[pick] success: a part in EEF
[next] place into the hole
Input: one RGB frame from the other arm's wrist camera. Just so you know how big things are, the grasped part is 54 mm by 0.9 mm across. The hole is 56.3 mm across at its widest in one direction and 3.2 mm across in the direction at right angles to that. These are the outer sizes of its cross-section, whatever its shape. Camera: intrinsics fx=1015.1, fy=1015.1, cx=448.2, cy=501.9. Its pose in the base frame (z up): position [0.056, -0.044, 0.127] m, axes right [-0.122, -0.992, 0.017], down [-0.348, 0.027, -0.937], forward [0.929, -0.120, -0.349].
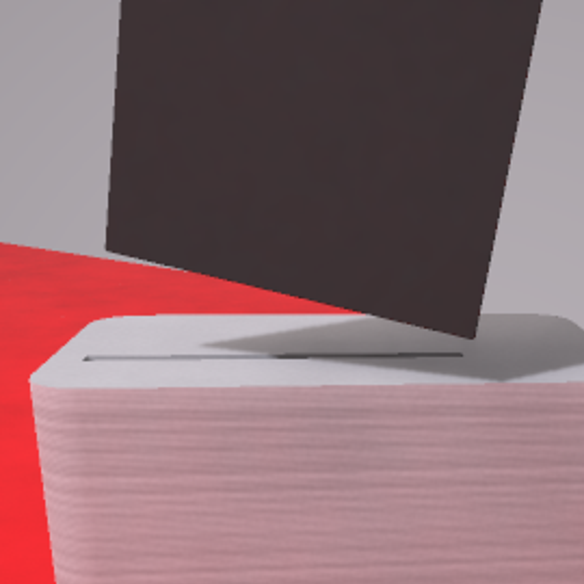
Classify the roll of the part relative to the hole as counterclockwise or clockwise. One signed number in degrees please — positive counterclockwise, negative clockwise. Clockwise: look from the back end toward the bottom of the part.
-21

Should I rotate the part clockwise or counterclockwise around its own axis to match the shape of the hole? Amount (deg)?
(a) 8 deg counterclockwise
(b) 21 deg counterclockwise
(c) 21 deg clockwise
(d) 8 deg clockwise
b

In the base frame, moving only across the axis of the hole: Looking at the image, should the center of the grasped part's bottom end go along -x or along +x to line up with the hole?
+x

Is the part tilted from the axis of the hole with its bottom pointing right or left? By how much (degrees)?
9 deg left

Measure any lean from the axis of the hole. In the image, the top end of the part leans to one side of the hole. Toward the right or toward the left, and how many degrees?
Toward the right, 9°

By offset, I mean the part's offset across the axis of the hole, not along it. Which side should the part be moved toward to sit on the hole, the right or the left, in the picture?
left

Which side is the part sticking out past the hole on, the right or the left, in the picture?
right

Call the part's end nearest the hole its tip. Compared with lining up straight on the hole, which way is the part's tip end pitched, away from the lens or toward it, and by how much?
Away from the lens, 3°

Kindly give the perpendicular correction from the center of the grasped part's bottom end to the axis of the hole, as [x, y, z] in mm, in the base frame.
[12.2, 1.8, 0.0]

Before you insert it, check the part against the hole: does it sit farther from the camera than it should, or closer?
Closer

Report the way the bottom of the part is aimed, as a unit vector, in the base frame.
[0.04, 0.17, -0.99]

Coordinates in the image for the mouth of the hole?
(277, 356)

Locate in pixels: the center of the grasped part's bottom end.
(284, 294)

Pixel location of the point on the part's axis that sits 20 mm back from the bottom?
(304, 140)

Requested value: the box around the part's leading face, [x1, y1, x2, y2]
[113, 252, 464, 338]

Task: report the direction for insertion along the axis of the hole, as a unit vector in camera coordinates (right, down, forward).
[-0.02, 0.94, 0.35]

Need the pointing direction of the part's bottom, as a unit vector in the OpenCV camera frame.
[-0.19, 0.91, 0.36]

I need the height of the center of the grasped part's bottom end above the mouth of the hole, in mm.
11

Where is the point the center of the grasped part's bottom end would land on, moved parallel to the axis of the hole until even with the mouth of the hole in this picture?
(287, 375)
